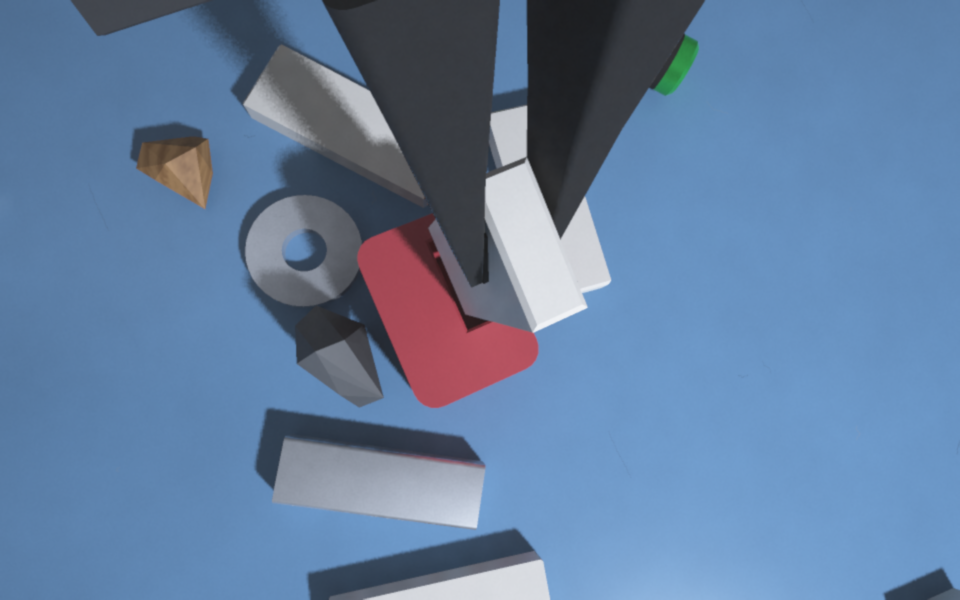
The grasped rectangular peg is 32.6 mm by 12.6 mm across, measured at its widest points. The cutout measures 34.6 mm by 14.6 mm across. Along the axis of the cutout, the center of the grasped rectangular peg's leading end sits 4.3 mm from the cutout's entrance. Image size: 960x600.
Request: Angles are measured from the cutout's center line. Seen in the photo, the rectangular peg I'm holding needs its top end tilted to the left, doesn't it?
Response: Yes

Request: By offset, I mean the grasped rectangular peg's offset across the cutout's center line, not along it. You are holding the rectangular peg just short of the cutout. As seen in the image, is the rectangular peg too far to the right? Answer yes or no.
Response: No

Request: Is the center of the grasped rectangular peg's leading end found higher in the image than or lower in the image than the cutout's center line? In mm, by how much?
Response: 4 mm higher

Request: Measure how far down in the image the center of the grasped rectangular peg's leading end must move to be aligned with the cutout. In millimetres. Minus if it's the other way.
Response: 4

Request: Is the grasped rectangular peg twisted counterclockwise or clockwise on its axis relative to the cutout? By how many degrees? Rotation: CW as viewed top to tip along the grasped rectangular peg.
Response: 0.7° counterclockwise

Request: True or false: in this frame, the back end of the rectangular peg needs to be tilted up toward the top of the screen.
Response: True

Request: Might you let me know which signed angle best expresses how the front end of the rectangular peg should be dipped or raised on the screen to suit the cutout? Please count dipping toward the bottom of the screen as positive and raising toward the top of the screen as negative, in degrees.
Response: +9.5°
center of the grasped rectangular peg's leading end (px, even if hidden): (462, 264)
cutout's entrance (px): (466, 277)
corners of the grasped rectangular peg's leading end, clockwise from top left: (432, 230), (459, 219), (492, 298), (466, 309)
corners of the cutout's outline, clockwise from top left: (428, 242), (465, 226), (504, 313), (467, 329)
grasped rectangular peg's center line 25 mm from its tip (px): (475, 261)
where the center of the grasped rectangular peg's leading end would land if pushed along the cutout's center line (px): (461, 267)
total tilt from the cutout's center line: 10.4°
